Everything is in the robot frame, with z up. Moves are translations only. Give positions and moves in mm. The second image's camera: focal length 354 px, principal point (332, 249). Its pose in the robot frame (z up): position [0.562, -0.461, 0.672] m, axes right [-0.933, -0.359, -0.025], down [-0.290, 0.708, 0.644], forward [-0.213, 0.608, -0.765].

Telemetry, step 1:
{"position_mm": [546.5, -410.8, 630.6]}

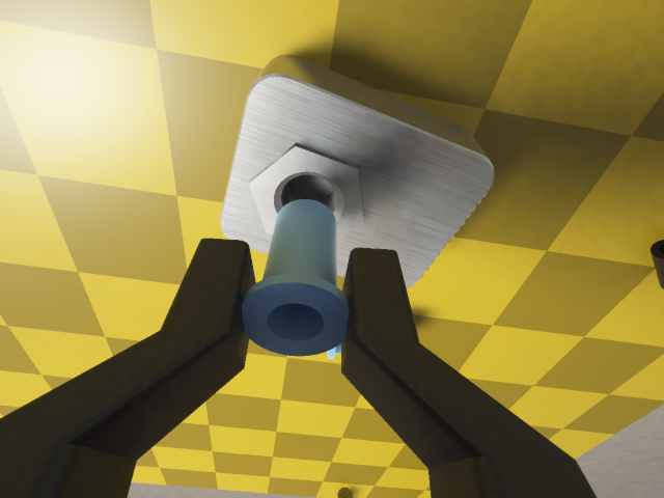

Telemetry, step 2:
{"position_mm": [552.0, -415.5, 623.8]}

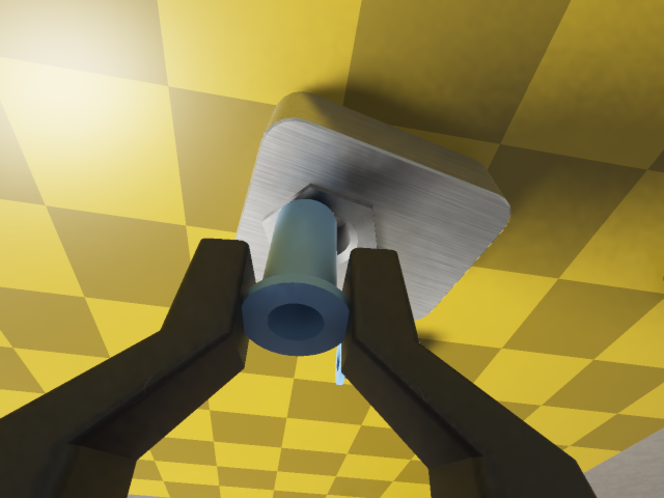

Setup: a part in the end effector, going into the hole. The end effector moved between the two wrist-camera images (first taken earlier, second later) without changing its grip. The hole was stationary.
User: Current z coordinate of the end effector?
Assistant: 623.8 mm
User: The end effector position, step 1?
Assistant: [546.5, -410.8, 630.6]
